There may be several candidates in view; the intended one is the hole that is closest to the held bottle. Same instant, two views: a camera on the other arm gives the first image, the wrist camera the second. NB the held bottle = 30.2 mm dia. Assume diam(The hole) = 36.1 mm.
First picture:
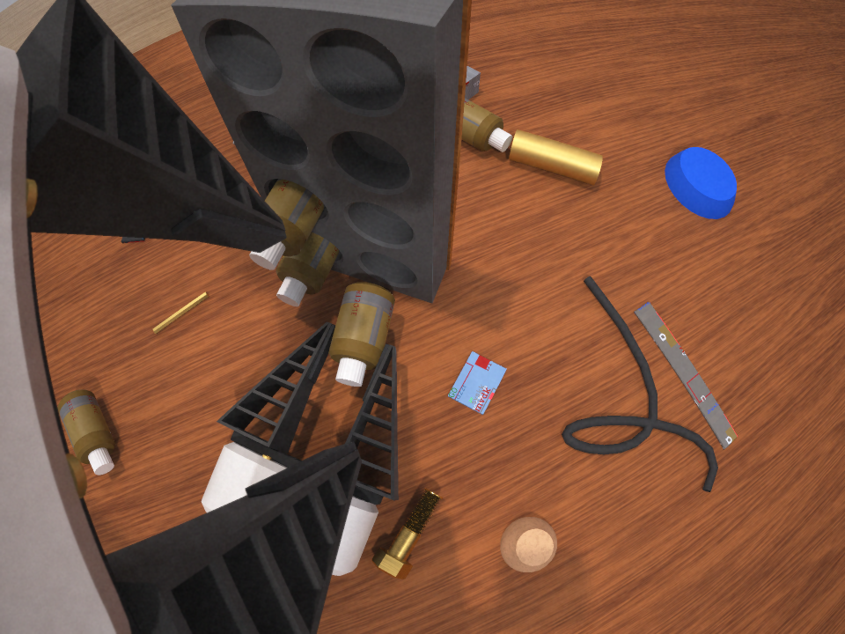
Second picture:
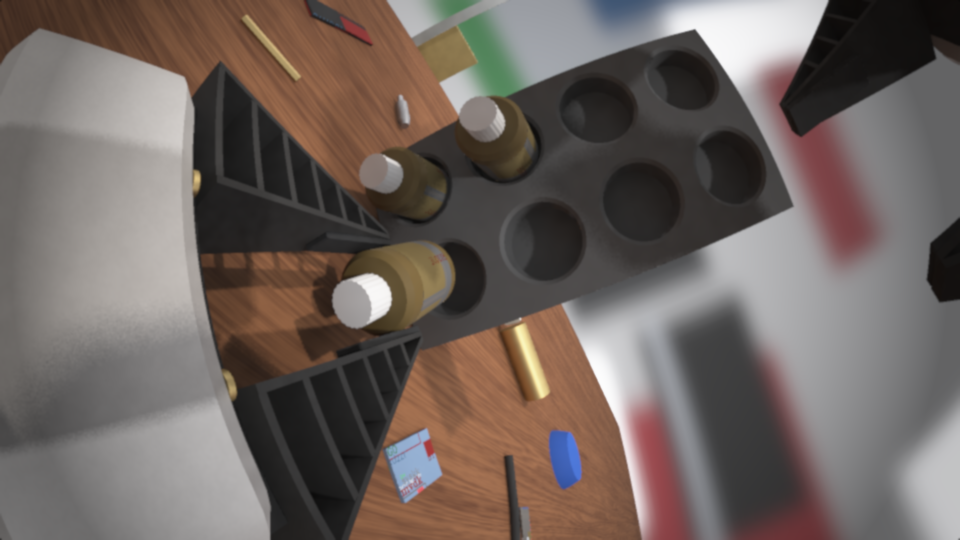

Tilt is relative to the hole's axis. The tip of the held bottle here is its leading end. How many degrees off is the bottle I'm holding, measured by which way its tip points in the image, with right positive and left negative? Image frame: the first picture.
-9°

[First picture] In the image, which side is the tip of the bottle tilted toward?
Left

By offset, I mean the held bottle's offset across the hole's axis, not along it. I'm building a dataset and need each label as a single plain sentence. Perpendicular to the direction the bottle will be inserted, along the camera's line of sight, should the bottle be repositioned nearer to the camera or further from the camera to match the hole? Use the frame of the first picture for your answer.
It should be repositioned nearer to the camera.

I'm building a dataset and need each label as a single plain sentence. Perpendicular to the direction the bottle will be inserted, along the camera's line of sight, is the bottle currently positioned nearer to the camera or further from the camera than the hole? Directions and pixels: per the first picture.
It is positioned further from the camera.

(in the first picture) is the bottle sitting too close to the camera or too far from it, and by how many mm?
too far from the camera, 4 mm

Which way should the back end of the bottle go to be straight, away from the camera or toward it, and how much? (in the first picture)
Away from the camera, 3 degrees.

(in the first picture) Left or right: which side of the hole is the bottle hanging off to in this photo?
left

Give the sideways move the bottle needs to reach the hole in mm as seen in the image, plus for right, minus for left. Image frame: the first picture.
+3 mm
